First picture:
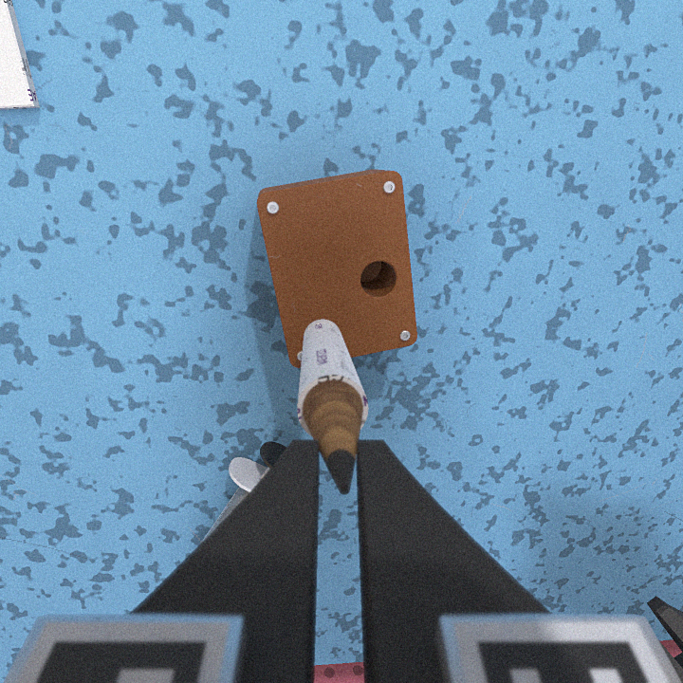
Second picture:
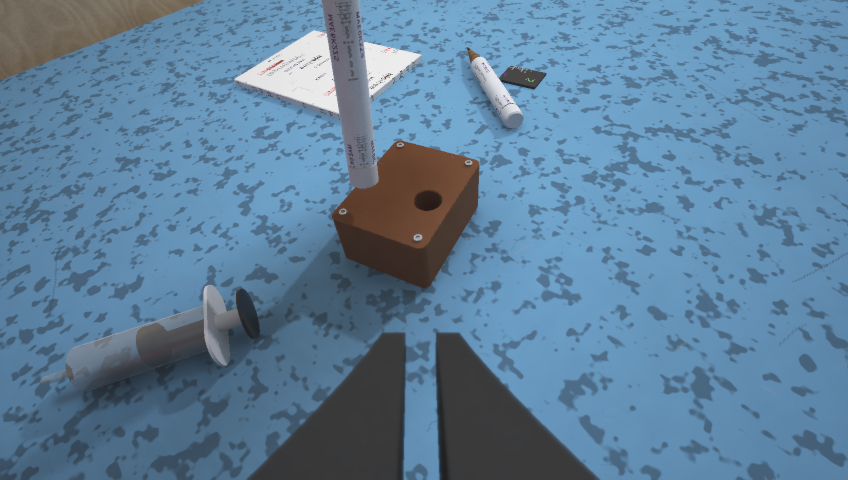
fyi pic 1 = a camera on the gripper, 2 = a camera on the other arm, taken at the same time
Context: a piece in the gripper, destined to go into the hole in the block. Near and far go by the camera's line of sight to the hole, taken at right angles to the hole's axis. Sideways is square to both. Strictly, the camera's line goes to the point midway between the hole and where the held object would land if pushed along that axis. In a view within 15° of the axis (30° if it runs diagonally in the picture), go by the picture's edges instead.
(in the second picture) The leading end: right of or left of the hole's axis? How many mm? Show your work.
Leading end at (364, 182), hole at (427, 200)
Gap along the axis ≈ 14.1 mm
Pushed straight in, it lands at (369, 203)
Its miss has a component of 57.7 px left
Scale that way ≈ 1.95 px/mm
Offset = 57.7 / 1.95 = 29.6 mm
Final answer: Left, 29.6 mm
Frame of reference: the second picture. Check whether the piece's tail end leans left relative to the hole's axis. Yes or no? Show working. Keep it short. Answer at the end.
Leading end at (364, 182)
50 mm back along its center line: (350, 77)
If it were straight, that would be at (342, 88)
The difference has a component of 9.0 px right
At about 2.46 px/mm, that's 9.0 / 2.46 = 3.7 mm
Its tail end leans asin(3.7 / 50) = 4° that way, so its leading end points left
Final answer: No
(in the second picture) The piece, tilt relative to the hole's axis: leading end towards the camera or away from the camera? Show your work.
If it were straight, the piece would be seen about 50° from end-on
It's seen about 61° from end-on
Its tail end leans 61 - 50 = 11° away from the camera, so its leading end points towards the camera
Final answer: Towards
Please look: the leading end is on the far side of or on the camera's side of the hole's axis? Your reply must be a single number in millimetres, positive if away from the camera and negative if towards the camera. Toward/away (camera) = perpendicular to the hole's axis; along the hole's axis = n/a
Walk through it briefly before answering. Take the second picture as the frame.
The second picture: leading end at (364, 182), hole at (427, 200)
The first picture: leading end at (322, 337), hole at (378, 279)
Let g be the gap along the axis, d the offset away from the second picture's camera, and s the offset to the right in the second picture
s ≈ -29.6 mm
In the second picture it looks 11.4 mm out along the axis: 0.72 g + 0.69 d + 0.07 s = 11.4
In the first picture it looks 0.9 mm out along the axis: 0.32 g - 0.95 d - 0.02 s = 0.9
Solving: g = 14.4 mm, d = 4.5 mm
Final answer: 4.5
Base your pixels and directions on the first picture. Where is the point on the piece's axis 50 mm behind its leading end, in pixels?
(326, 368)
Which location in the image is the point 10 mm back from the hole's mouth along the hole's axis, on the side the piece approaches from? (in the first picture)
(384, 286)
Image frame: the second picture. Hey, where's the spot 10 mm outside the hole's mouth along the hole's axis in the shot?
(426, 185)
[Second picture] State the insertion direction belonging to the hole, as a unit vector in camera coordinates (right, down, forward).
[0.09, 0.64, 0.76]
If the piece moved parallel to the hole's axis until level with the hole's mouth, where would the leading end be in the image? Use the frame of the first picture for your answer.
(318, 325)
